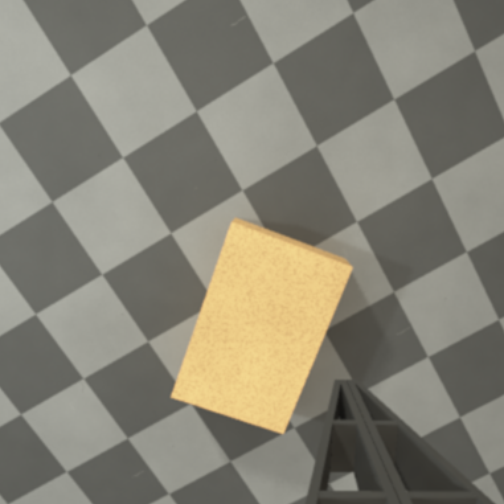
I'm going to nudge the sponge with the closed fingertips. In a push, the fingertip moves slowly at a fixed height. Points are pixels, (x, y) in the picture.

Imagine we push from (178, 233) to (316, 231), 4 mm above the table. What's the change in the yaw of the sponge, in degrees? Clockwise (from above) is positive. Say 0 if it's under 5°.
38

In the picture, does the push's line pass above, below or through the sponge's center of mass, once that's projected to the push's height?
Above it

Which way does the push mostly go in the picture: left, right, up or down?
right
